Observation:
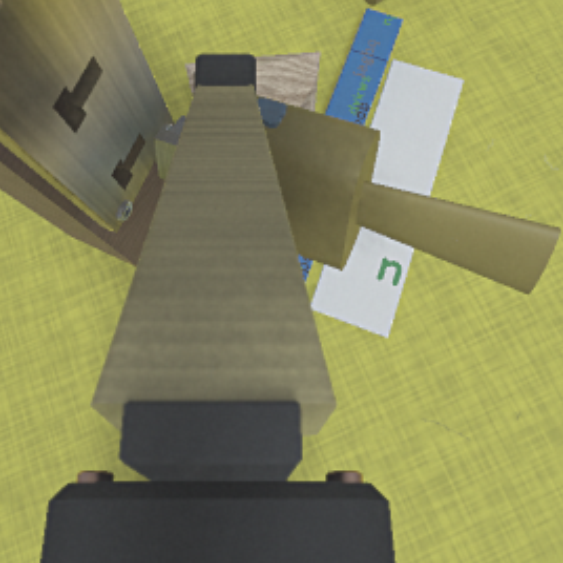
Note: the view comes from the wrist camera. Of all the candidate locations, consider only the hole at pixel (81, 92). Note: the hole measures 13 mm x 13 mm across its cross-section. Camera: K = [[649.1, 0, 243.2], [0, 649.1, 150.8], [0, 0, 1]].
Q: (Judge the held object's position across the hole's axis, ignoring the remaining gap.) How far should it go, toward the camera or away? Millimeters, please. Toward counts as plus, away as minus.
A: +17.7 mm
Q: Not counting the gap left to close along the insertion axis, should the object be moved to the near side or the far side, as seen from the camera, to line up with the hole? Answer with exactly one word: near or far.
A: near
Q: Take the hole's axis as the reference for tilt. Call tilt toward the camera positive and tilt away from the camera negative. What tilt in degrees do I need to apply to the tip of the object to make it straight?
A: +6°
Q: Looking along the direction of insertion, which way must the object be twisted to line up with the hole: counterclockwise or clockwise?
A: counterclockwise
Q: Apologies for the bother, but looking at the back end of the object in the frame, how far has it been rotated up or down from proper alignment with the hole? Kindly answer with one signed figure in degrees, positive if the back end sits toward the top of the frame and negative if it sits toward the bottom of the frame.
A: +4°
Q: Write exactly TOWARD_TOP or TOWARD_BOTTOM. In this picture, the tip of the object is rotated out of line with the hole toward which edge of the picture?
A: TOWARD_BOTTOM
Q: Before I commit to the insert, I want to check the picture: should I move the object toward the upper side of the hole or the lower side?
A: Move it toward the upper side in the picture.
